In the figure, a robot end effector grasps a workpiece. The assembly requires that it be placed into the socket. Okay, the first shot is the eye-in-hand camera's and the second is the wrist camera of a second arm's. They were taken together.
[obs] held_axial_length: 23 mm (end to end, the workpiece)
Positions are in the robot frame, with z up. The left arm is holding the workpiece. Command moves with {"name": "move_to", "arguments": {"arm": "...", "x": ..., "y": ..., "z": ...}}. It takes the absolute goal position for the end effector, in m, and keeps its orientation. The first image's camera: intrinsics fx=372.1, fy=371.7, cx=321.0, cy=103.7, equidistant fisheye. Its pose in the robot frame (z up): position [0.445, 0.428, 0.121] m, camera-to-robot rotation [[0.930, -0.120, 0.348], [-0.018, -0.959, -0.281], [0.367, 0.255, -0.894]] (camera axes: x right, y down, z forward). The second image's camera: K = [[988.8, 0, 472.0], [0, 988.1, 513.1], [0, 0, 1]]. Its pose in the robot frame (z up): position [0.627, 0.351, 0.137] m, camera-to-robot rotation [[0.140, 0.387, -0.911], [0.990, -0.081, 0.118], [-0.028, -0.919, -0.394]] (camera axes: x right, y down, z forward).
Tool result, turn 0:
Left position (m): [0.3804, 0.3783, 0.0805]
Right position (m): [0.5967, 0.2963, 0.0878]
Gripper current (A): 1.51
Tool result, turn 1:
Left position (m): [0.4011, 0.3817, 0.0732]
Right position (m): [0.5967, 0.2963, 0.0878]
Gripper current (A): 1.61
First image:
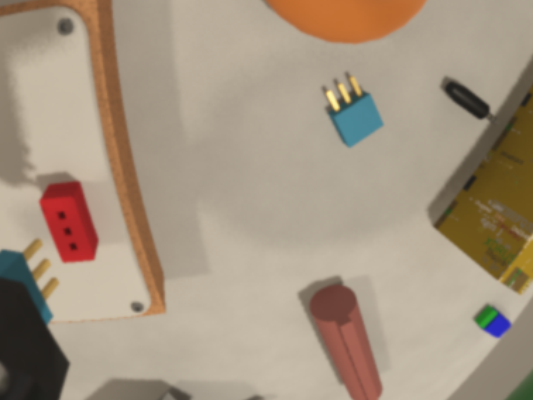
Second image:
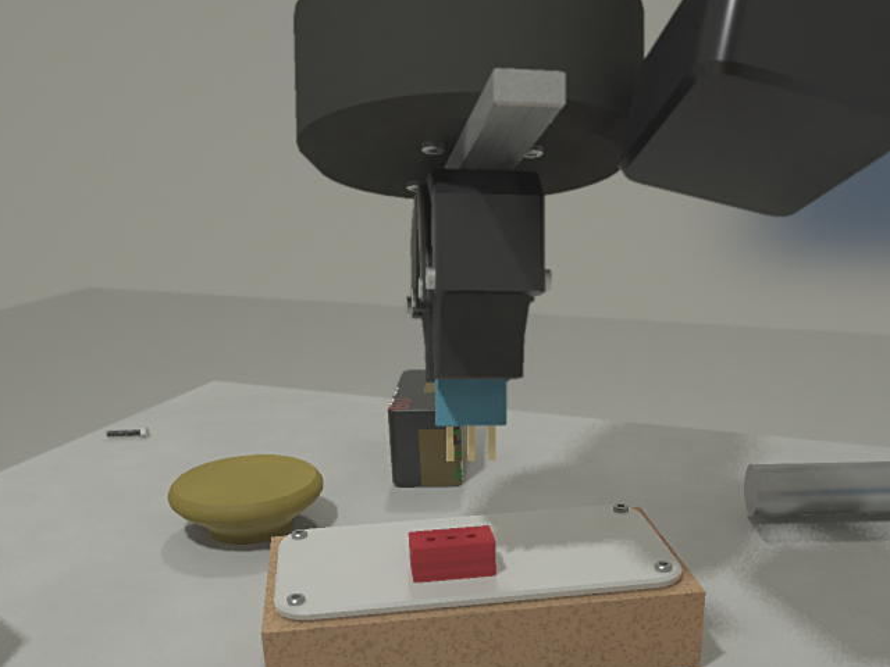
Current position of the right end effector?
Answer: [0.5967, 0.2963, 0.0878]
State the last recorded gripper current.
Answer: 1.61 A
